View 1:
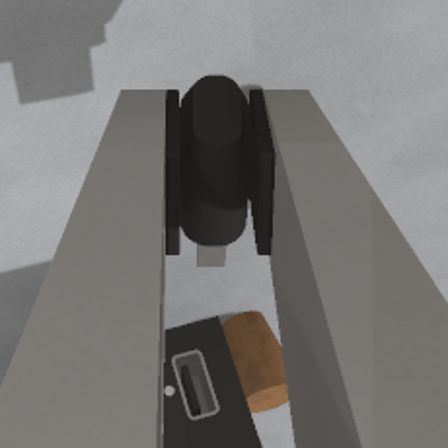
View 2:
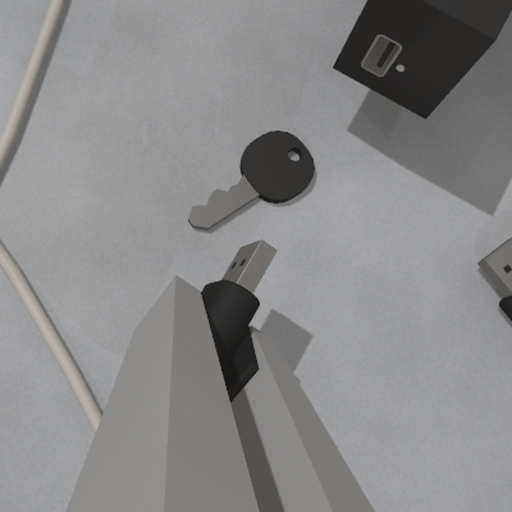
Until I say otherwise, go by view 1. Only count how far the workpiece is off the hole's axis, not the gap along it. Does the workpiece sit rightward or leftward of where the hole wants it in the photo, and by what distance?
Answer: Rightward, 1.4 mm
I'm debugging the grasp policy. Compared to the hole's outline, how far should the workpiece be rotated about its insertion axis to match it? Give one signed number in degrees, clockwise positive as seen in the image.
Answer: -16°
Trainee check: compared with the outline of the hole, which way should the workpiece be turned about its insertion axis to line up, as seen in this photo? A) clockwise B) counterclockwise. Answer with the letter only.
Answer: B
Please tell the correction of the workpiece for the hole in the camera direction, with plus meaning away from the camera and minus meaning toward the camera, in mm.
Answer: -2.9 mm
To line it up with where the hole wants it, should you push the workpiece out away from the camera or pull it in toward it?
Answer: Pull in
